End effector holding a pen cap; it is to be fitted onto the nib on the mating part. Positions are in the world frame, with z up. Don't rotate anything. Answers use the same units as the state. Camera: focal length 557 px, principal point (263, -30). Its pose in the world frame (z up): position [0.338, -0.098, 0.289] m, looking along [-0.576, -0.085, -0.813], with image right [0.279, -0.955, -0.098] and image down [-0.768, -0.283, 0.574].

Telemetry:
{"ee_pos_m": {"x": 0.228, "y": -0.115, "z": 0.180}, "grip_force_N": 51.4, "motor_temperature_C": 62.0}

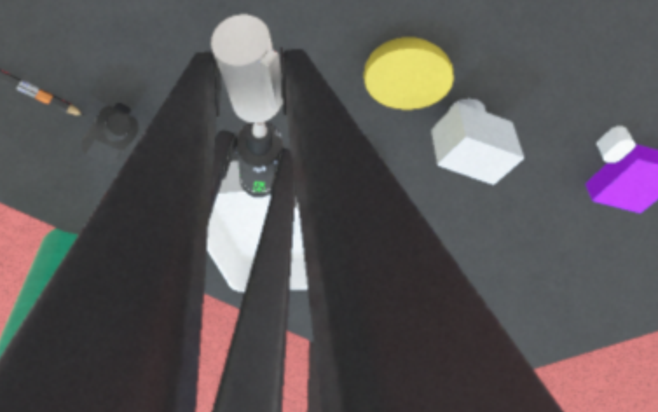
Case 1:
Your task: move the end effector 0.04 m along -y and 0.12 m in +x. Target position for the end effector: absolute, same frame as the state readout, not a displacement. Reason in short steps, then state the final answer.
Now at {"x": 0.228, "y": -0.115, "z": 0.180}
Move by {"x": 0.120, "y": -0.040, "z": 0.000}
x: 0.228 + 0.120 = 0.348
y: -0.115 - 0.040 = -0.155
z: 0.180 + 0.000 = 0.180
Answer: {"x": 0.348, "y": -0.155, "z": 0.180}
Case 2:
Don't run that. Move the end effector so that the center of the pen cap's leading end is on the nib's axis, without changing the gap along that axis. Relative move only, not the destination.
{"x": 0.001, "y": -0.001, "z": -0.001}
